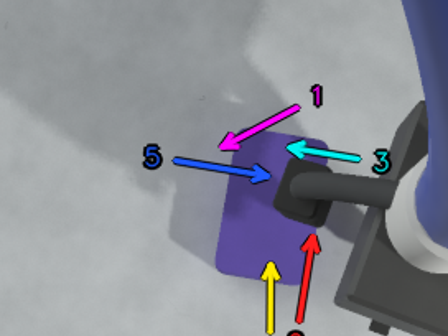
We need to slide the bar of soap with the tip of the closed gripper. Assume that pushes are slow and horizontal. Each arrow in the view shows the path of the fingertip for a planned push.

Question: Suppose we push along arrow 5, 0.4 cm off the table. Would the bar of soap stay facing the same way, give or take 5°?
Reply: No.
